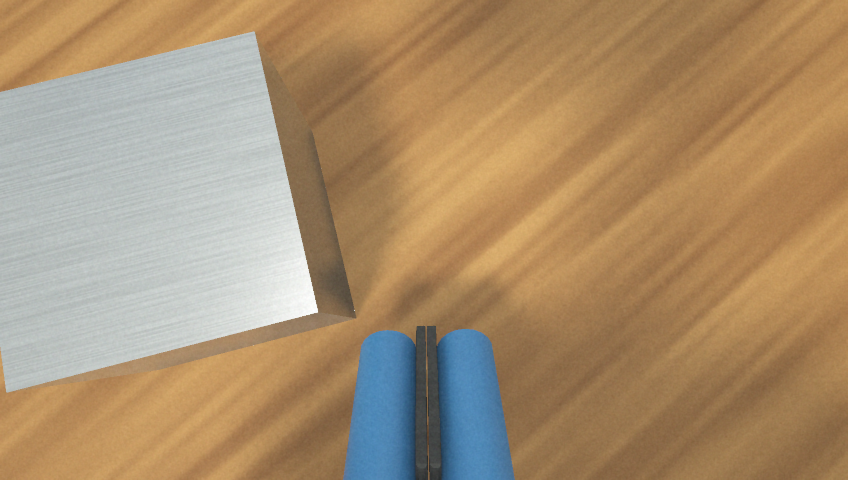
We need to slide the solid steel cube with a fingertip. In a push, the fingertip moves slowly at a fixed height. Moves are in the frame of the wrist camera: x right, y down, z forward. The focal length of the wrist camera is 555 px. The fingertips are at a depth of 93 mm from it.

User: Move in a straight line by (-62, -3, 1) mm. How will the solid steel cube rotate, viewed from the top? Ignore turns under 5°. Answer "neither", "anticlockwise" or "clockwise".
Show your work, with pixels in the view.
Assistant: The push goes from (427, 379) to (56, 362).
In the view, it goes mostly left.
The center of mass is at (198, 229). Projected to the push's height, it's at (218, 238).
The push's line passes below the center of mass.
Pushing left, below the center of mass, turns it clockwise.
Answer: clockwise

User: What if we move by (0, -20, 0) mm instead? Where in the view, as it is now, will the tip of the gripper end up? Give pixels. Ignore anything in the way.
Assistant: (427, 261)

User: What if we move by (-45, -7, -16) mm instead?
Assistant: (104, 360)

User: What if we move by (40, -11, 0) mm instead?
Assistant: (667, 310)

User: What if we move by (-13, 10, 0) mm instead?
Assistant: (348, 441)

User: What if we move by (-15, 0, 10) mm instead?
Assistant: (344, 366)

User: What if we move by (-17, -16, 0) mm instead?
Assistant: (325, 286)
